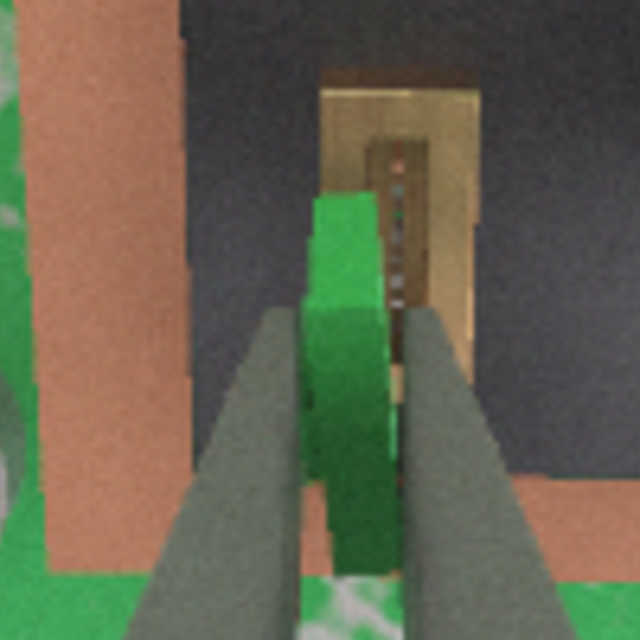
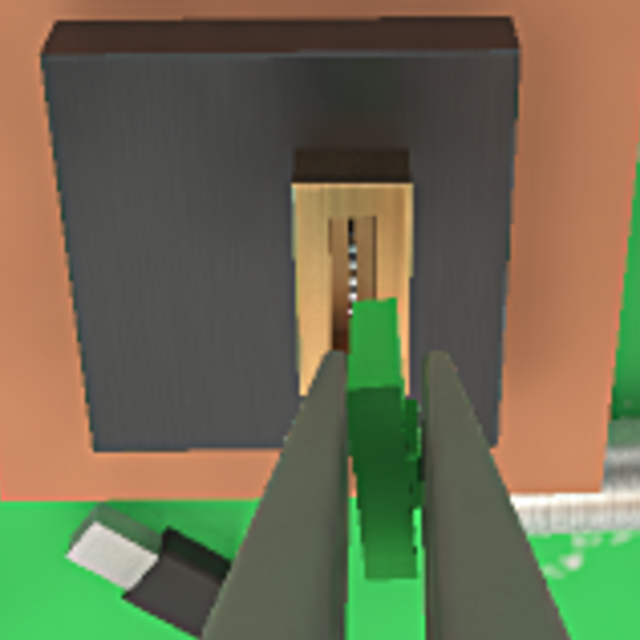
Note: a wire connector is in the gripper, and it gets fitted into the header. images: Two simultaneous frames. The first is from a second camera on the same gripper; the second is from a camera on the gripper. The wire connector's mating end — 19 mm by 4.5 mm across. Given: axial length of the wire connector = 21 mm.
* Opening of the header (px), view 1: [396, 253]
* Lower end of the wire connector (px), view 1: [355, 308]
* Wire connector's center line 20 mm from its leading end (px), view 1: [356, 438]
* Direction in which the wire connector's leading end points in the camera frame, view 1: [0.02, -0.47, 0.88]
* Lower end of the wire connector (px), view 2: [382, 381]
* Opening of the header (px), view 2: [352, 295]
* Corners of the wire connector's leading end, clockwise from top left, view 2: [352, 300], [396, 296], [411, 459], [370, 462]
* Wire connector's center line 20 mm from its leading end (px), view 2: [382, 480]
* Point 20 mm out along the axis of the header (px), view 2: [354, 393]
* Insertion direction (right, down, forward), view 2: [-0.02, -0.56, 0.83]
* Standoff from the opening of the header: 16.6 mm
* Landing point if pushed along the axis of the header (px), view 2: [379, 302]
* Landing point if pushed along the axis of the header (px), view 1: [361, 242]

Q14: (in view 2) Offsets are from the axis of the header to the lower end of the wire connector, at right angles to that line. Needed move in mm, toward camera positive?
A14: 1.0 mm

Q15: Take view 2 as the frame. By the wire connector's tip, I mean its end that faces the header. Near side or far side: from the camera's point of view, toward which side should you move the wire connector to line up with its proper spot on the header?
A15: Near side

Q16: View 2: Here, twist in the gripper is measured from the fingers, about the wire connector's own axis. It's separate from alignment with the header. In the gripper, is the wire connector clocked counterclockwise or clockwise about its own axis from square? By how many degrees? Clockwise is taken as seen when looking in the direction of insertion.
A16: Counterclockwise, 5 degrees

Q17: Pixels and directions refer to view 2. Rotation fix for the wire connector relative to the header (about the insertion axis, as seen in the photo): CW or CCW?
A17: CW

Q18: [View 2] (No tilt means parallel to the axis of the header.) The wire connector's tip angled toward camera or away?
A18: away

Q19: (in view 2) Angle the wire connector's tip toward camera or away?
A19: toward

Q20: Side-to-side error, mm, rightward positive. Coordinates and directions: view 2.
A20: 2.9 mm

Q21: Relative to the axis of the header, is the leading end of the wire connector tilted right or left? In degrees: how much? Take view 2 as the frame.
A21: Right, 2 degrees
